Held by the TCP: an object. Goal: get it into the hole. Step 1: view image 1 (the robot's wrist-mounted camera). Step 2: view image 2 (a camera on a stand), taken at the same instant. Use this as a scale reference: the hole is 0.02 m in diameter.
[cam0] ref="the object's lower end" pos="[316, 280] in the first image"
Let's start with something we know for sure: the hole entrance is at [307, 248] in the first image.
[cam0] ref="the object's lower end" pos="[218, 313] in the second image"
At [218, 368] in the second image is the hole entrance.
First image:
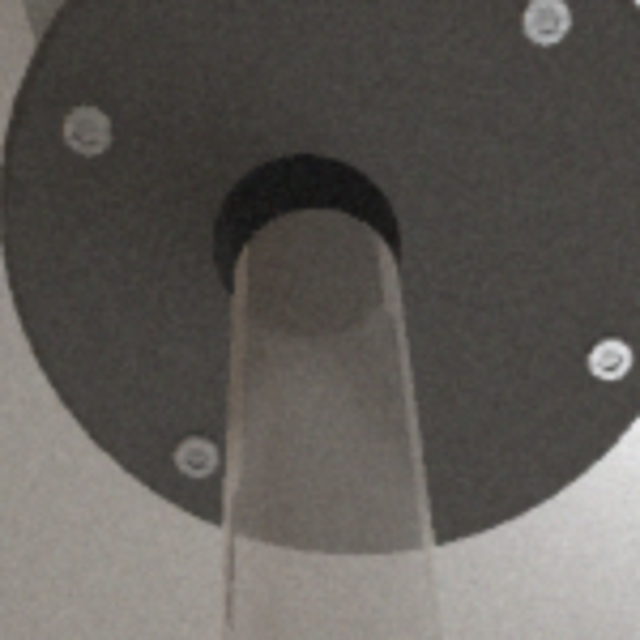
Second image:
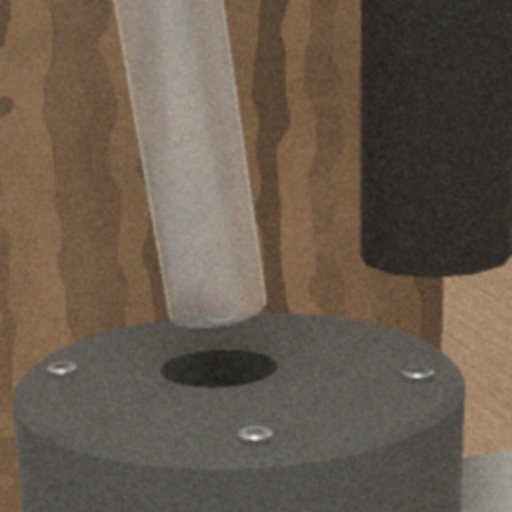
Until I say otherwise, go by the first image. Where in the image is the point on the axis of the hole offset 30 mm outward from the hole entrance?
[305, 349]
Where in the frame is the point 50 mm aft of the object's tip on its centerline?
[329, 580]
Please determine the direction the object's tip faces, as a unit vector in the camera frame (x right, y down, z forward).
[-0.10, -0.60, 0.79]
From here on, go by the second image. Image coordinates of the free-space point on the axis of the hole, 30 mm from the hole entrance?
[213, 192]
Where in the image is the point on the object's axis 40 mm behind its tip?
[180, 75]
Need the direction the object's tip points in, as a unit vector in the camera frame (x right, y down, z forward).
[0.18, 0.85, 0.50]
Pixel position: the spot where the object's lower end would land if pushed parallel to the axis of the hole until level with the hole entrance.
[220, 369]
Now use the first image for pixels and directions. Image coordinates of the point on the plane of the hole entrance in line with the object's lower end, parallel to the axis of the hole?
[317, 251]
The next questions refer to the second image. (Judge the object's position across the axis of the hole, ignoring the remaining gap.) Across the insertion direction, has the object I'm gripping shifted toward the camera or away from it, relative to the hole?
It has shifted toward the camera.
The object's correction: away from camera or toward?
Away from the camera.
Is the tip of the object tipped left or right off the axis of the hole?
right
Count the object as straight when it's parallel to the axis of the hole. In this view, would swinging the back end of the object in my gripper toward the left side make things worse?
Yes
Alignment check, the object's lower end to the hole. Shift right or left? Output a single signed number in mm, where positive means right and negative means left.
-0.2
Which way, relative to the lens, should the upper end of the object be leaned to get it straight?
Away from the lens
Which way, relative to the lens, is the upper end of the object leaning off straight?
Toward the lens
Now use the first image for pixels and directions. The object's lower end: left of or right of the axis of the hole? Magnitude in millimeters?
right, 1.0 mm
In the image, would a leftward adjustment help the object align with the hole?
Yes
